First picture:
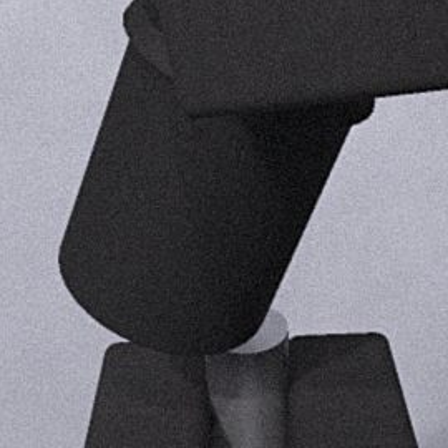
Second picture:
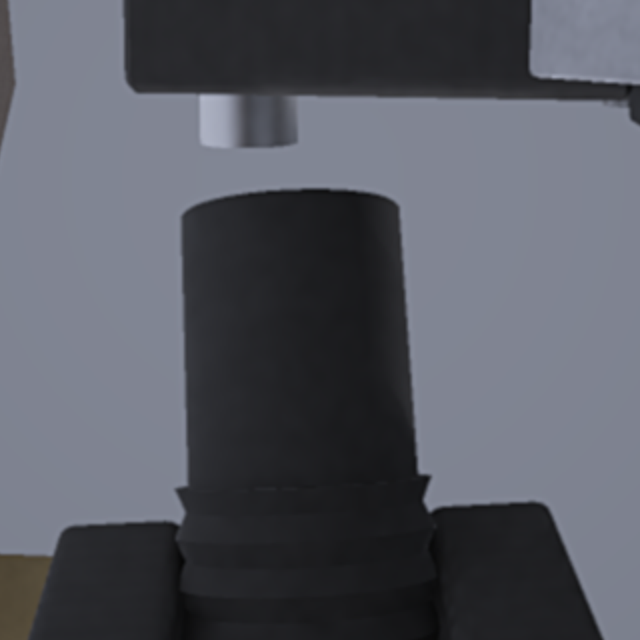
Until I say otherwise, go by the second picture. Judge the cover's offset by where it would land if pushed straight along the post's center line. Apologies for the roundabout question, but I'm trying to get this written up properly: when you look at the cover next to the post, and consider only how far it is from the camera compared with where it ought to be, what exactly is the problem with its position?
It's too far from the camera
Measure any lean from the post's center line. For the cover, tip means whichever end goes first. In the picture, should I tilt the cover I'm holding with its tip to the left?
No
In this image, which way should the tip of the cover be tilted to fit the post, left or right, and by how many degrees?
Right, 2 degrees
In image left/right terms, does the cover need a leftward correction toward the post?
Yes
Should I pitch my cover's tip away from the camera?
No.
